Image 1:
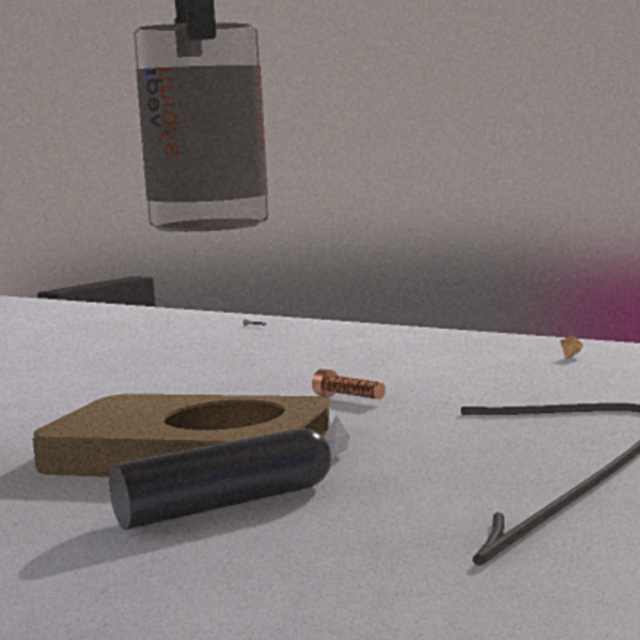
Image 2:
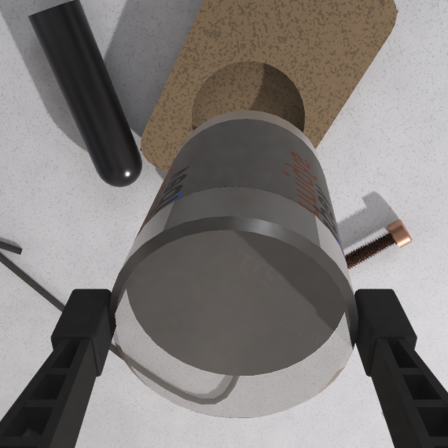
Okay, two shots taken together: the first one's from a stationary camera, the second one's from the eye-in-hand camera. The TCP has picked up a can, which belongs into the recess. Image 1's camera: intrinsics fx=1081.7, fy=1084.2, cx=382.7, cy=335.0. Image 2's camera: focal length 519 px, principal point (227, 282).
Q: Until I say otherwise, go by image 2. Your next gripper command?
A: Tilt the can's tail end 3° right, pivoting on its leading end. Then guide it straight in.
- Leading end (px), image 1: (209, 224)
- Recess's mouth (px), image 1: (224, 414)
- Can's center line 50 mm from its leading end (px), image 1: (202, 114)
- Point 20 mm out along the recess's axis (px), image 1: (221, 373)
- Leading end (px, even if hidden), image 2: (246, 186)
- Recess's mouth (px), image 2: (248, 122)
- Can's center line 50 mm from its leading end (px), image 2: (240, 252)
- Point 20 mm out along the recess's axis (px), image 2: (248, 133)
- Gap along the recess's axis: 90 mm
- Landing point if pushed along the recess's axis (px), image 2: (246, 121)
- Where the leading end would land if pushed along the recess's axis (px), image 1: (223, 414)
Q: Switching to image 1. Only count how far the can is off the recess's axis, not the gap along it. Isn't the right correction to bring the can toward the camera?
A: No
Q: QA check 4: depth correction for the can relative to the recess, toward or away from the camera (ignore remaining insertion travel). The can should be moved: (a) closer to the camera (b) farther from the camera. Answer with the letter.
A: b
